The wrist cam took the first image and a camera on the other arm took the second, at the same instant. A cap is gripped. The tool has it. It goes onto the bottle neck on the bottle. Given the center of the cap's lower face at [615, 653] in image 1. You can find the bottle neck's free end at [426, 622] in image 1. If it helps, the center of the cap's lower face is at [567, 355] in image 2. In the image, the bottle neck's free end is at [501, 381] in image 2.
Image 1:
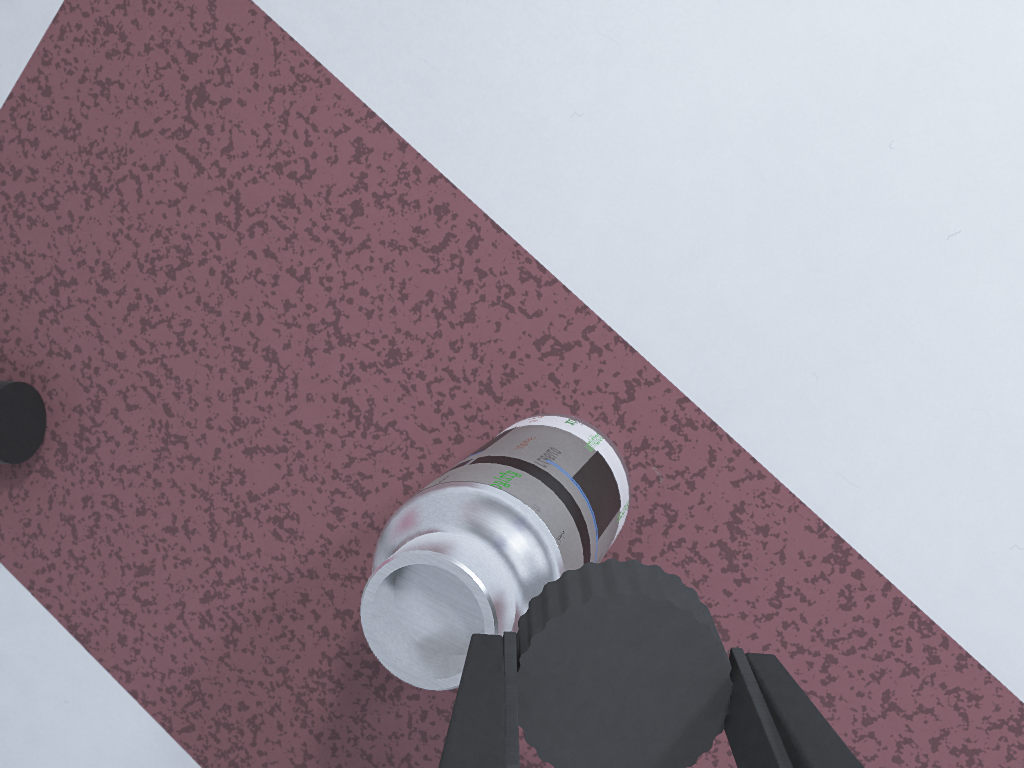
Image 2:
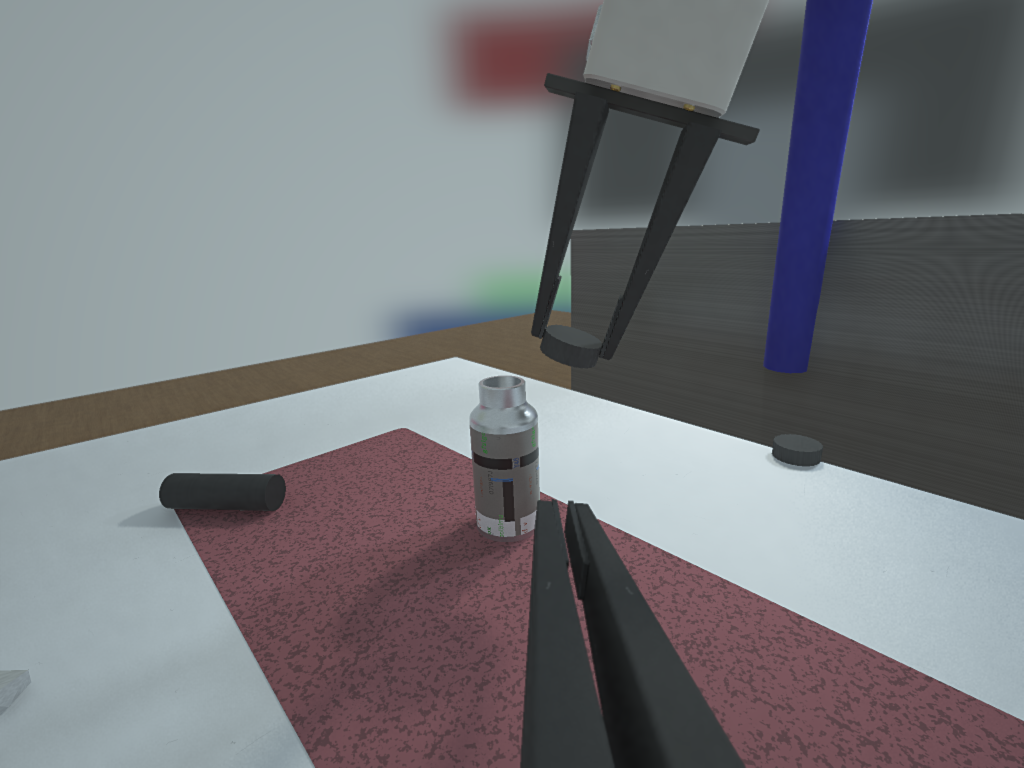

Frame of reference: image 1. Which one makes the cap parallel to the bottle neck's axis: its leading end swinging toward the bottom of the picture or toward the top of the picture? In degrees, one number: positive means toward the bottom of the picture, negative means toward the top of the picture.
5.1
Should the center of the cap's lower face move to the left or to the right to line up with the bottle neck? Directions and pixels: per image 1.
left
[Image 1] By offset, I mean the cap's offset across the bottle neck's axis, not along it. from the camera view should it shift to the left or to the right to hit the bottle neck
to the left
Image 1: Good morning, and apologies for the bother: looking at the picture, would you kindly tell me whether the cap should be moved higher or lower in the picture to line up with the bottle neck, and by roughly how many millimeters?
Lower, by 5 mm
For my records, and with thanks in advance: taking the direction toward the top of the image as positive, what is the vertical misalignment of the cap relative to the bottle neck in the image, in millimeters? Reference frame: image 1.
+5 mm
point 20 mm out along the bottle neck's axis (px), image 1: [385, 665]
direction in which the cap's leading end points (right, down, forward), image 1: [-0.01, -0.27, 0.96]
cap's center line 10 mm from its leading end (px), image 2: [572, 340]
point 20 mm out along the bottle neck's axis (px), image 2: [500, 349]
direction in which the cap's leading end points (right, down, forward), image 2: [-0.25, 0.88, 0.40]
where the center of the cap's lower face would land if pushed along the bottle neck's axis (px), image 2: [567, 378]
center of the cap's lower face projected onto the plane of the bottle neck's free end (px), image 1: [631, 620]
